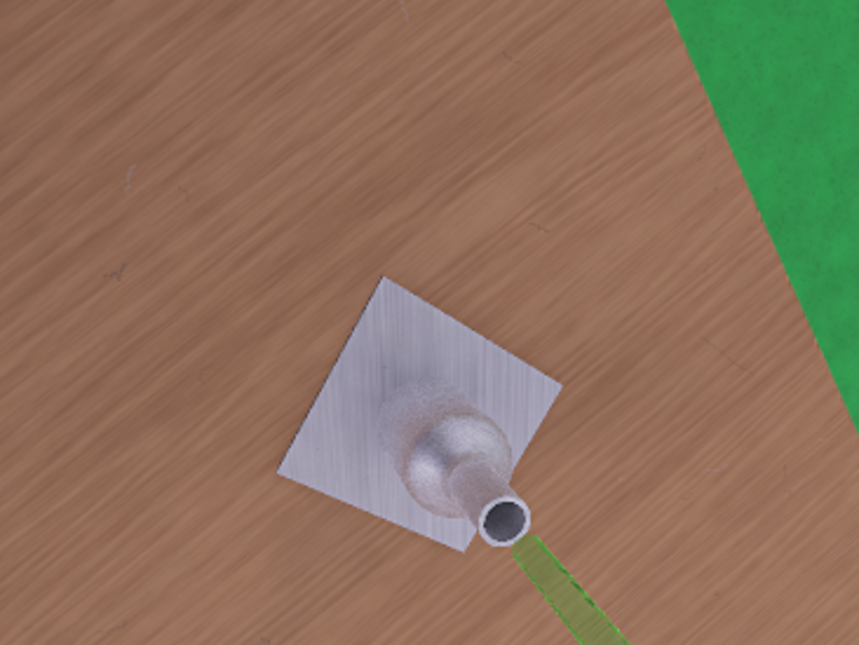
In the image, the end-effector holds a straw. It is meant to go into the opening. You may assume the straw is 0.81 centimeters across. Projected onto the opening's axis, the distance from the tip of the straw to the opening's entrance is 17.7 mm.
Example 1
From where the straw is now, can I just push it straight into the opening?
Yes. It's lined up and straight, so push it straight in.
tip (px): (526, 548)
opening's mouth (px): (504, 521)
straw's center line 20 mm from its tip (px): (555, 584)
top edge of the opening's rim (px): (503, 501)
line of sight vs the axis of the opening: 29°
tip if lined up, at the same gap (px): (526, 548)
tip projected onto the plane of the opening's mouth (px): (504, 521)
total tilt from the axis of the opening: 0°
